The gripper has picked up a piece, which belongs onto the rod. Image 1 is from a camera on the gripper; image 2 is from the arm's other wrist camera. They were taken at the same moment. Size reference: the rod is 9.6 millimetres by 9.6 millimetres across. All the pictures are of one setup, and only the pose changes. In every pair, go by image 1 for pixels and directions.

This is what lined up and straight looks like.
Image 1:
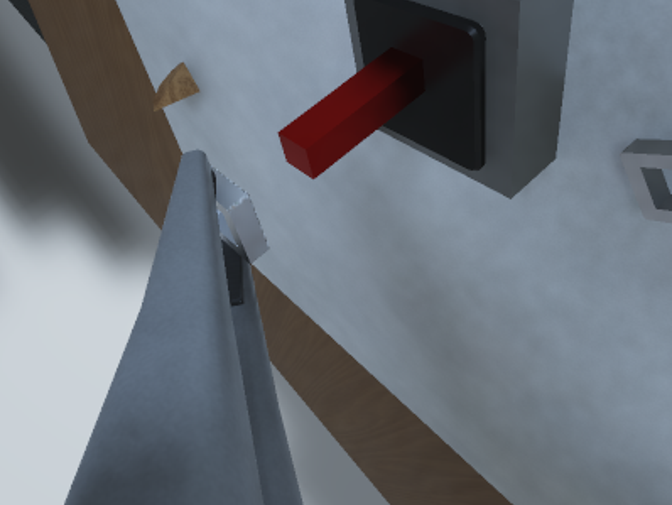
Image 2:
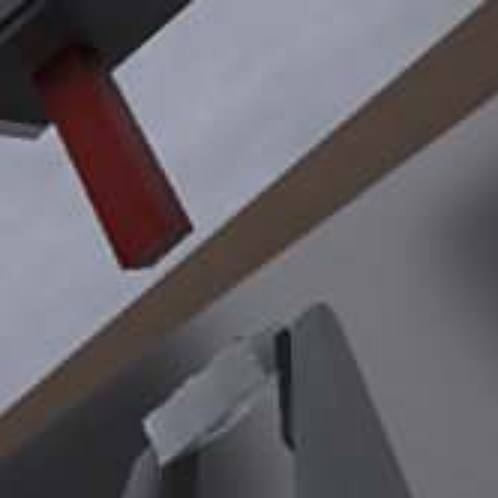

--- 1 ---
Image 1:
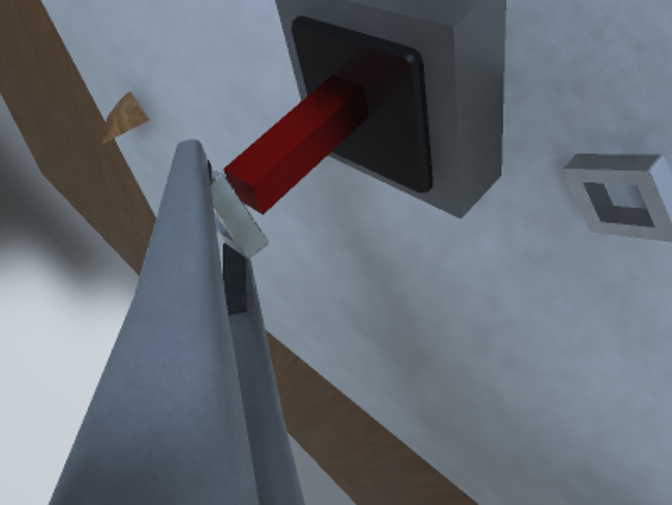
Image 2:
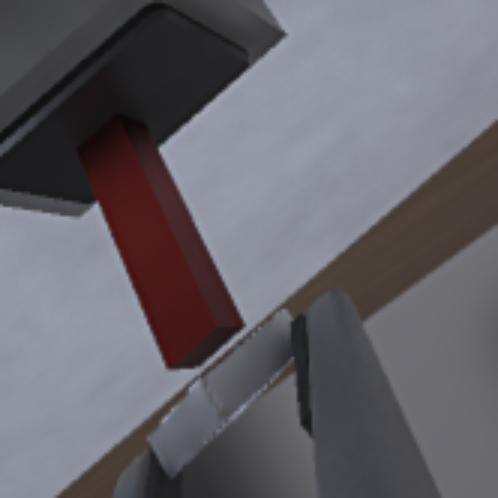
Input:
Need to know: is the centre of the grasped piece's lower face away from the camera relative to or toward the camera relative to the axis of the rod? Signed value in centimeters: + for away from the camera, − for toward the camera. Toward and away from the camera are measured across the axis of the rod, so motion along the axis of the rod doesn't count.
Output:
-0.03
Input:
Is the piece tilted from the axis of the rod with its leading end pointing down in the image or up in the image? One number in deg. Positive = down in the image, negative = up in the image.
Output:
5
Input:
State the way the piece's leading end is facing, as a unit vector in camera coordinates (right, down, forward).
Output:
[0.80, -0.58, 0.15]
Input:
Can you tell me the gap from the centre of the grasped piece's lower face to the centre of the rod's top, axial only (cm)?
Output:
0.33

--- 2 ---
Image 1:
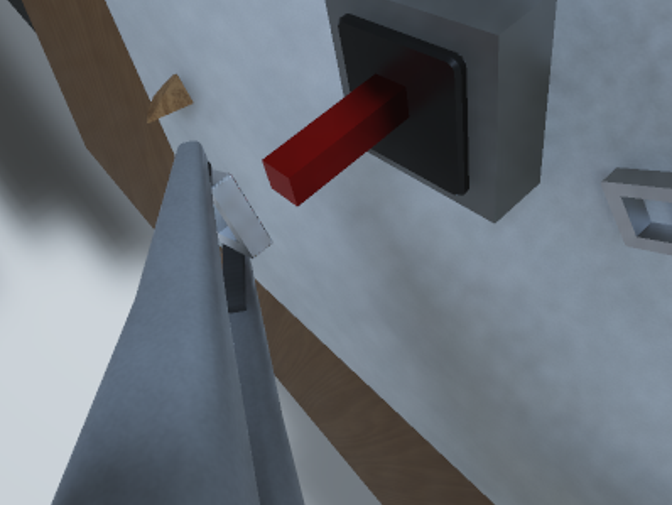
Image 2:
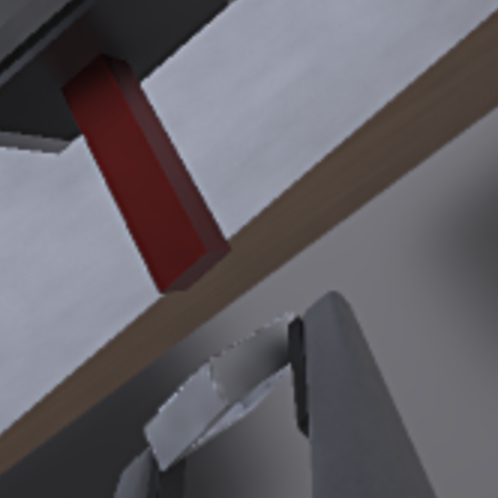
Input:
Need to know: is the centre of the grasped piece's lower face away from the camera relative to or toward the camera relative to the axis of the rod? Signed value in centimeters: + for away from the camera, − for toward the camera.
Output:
-0.27
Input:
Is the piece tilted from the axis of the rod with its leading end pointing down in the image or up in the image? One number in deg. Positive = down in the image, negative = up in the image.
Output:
0
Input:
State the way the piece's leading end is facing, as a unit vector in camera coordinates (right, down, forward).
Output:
[0.77, -0.58, 0.25]
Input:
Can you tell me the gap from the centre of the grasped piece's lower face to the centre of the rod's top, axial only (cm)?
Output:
1.19
